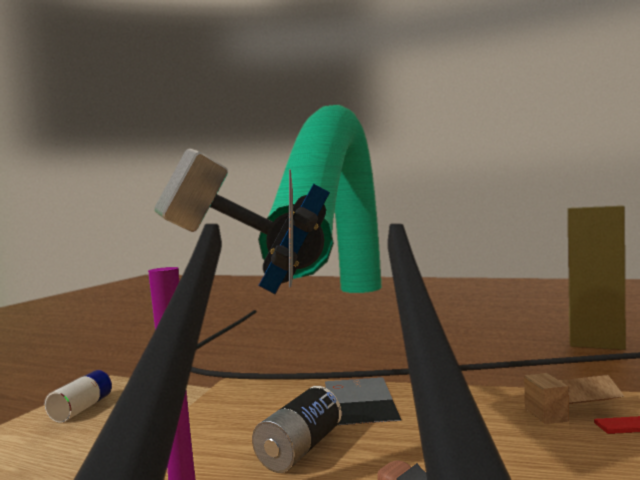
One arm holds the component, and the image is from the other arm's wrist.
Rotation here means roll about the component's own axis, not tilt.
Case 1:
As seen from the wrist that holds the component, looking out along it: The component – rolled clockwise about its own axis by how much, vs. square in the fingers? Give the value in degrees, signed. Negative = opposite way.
28
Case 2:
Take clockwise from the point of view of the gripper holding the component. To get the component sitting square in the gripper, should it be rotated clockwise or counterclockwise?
counterclockwise
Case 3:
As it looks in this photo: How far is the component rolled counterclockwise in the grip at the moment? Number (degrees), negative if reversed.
28
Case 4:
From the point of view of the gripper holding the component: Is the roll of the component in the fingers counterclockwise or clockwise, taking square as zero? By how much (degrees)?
clockwise, 28 degrees
